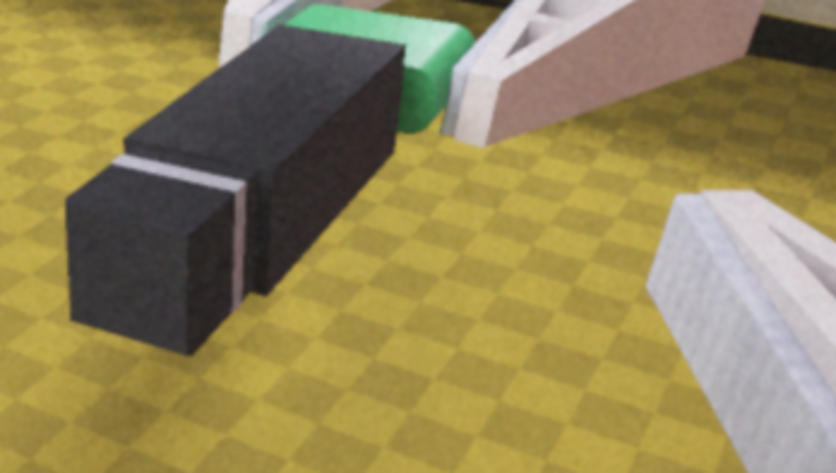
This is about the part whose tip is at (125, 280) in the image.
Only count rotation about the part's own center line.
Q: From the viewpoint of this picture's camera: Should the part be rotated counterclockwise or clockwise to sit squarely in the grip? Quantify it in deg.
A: Clockwise, 5 deg
